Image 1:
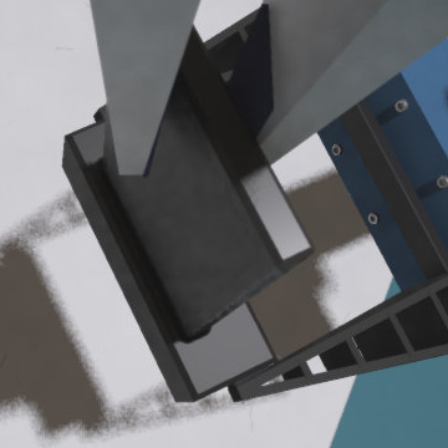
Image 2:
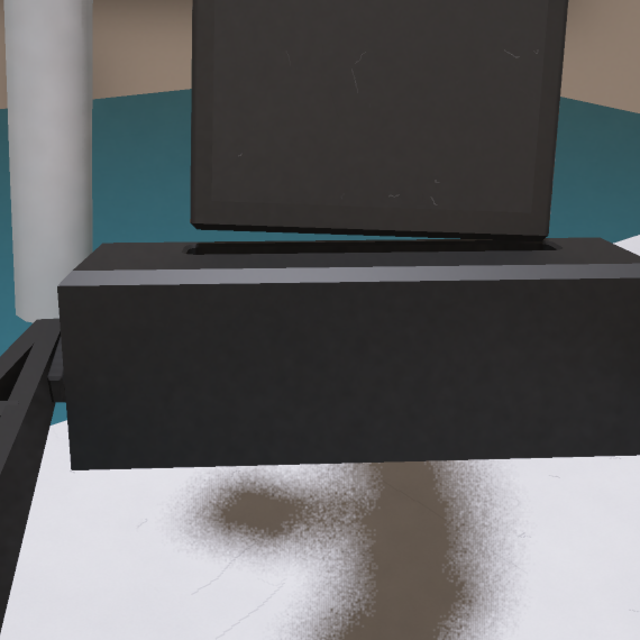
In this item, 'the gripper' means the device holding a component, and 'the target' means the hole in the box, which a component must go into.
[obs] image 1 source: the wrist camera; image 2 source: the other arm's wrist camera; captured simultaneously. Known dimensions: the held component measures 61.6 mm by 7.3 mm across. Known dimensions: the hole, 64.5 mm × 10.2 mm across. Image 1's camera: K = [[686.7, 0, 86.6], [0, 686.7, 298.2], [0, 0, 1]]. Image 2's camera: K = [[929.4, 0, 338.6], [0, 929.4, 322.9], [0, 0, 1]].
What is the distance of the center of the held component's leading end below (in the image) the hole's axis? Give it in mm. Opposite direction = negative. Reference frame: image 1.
0.5

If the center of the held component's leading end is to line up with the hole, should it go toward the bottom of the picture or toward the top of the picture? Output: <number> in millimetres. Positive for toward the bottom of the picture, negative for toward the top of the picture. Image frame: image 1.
-0.5

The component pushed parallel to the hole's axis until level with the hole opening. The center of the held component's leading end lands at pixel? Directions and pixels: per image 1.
(153, 247)

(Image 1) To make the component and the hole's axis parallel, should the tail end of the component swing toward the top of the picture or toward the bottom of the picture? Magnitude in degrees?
Down, 1 deg

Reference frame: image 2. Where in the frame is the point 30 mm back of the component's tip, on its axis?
(378, 55)

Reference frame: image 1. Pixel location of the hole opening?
(152, 245)

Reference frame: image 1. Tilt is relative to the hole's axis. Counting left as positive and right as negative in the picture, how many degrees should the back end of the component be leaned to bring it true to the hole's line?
-4°

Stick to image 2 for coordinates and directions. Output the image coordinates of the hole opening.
(373, 246)

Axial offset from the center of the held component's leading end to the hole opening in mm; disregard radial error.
2.2 mm

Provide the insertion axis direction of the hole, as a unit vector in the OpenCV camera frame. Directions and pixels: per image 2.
[0.00, 0.97, 0.25]

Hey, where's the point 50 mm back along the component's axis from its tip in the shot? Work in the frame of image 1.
(174, 194)

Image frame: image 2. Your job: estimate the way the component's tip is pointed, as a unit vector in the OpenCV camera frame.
[-0.04, 0.98, 0.19]

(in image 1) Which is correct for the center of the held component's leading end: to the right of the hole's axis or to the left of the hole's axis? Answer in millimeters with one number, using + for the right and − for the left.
0.2

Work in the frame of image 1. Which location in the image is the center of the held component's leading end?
(154, 245)

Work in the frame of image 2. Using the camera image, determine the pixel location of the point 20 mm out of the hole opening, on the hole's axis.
(374, 129)

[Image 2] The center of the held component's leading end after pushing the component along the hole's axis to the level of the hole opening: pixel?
(369, 246)

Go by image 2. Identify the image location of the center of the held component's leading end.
(369, 234)

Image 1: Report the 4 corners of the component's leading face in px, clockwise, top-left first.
(105, 167), (120, 160), (204, 327), (189, 334)

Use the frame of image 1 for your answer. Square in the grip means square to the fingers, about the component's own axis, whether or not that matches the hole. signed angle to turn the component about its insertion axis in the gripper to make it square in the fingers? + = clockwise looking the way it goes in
+25°

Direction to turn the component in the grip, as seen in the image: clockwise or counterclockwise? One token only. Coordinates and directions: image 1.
clockwise

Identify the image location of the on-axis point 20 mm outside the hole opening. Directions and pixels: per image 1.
(163, 229)
